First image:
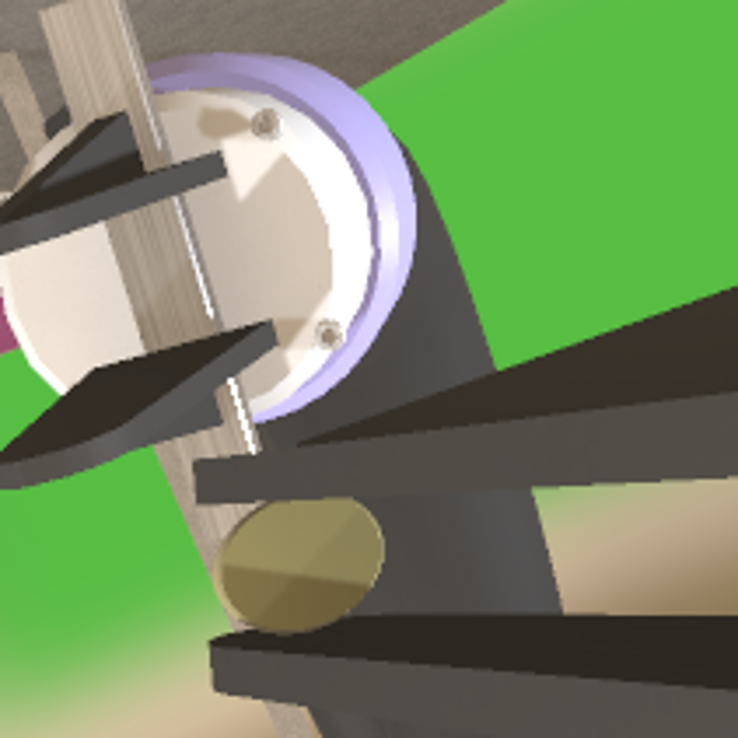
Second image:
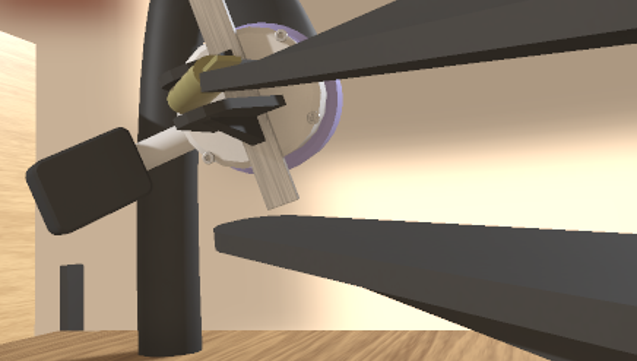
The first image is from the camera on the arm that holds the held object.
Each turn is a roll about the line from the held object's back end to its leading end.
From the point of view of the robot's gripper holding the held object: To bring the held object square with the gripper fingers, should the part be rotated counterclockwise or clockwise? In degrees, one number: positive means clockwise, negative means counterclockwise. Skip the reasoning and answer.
18
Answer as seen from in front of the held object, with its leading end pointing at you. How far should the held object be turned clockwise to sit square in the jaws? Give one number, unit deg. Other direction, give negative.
-18
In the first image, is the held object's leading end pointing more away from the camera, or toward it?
Away
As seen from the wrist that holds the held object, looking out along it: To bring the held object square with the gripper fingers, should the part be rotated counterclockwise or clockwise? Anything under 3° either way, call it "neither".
Clockwise
